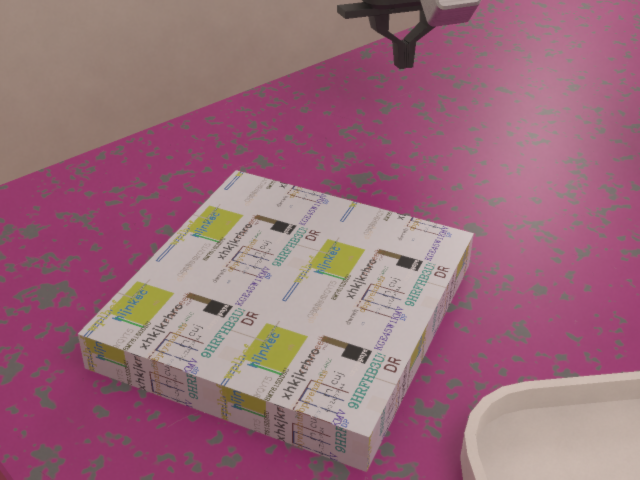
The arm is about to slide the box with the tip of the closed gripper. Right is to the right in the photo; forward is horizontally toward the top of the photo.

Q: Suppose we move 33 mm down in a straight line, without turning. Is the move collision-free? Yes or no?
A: Yes
